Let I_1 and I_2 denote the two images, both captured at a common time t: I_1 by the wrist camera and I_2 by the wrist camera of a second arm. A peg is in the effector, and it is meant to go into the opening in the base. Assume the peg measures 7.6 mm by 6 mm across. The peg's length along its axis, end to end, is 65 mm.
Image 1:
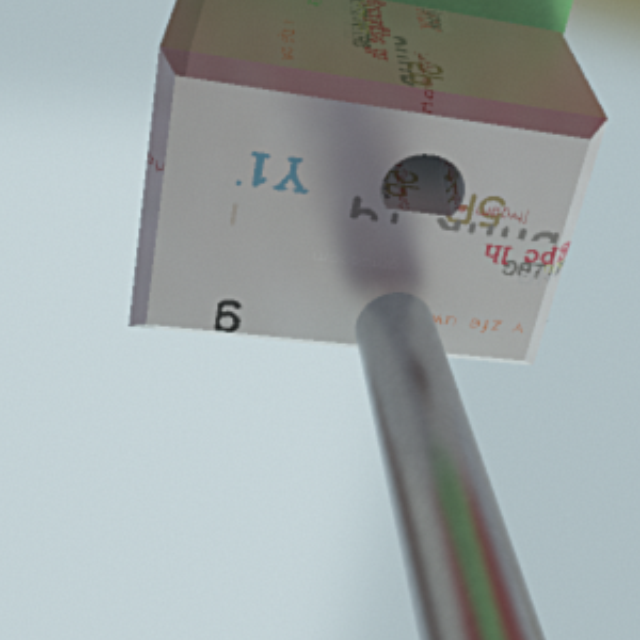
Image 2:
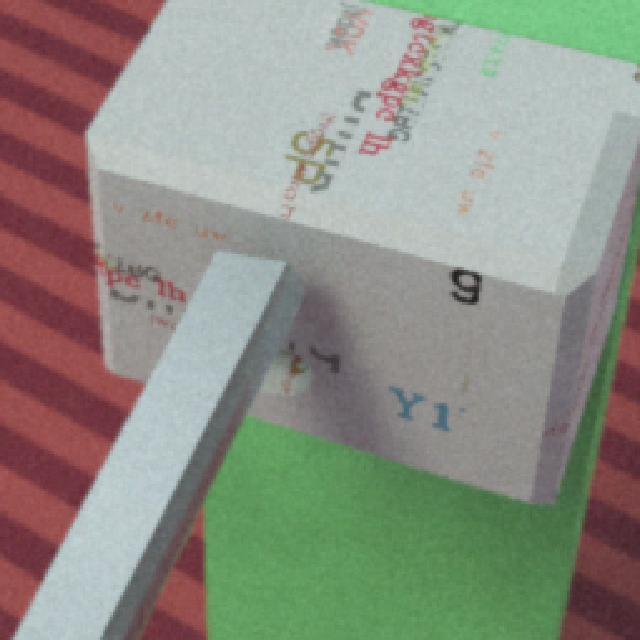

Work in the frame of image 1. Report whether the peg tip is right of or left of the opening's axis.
Left

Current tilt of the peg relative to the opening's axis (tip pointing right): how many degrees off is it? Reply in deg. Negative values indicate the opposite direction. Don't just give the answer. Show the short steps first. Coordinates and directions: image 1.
Tip at [394, 327]
30 mm back along its center line: [451, 531]
If it were straight, that would be at [418, 575]
The difference has a component of 38.1 px right
At about 14.09 px/mm, that's 38.1 / 14.09 = 2.7 mm
Its back end leans asin(2.7 / 30) = 5° that way, so its tip points left
Answer: -5

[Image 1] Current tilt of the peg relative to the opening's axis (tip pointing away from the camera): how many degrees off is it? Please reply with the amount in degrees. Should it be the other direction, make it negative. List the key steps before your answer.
Tip at [394, 327]
30 mm back along its center line: [451, 531]
If it were straight, that would be at [418, 575]
The difference has a component of 33.9 px closer to the camera
At about 9.97 px/mm, that's 33.9 / 9.97 = 3.4 mm
Its back end leans asin(3.4 / 30) = 7° that way, so its tip points farther from the camera
Answer: 7

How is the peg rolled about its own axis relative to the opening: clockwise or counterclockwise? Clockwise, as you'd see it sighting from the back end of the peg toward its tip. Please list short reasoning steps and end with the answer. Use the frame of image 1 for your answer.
Across its tip, its midline runs from [355, 334] to [433, 320]
Matched to the opening, that would run from [355, 324] to [432, 329]
So it's rolled about 16° counterclockwise
Answer: Counterclockwise

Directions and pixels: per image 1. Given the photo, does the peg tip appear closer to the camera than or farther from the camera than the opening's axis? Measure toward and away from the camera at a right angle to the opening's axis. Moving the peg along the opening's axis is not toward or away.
Farther

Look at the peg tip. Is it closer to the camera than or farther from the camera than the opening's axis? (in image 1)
Farther

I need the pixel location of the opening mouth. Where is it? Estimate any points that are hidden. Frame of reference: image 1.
[423, 191]

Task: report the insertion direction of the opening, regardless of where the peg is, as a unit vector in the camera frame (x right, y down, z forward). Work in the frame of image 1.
[-0.17, -0.45, 0.88]

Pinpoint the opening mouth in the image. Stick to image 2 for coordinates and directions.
[267, 363]

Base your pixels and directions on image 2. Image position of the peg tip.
[260, 272]

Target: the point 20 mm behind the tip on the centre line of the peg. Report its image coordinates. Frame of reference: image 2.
[152, 488]

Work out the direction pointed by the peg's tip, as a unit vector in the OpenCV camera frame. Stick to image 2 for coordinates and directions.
[0.44, -0.72, 0.53]

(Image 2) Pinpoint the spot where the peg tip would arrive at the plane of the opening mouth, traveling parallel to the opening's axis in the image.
[270, 252]

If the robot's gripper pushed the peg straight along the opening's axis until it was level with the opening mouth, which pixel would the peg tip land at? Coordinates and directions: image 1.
[393, 313]
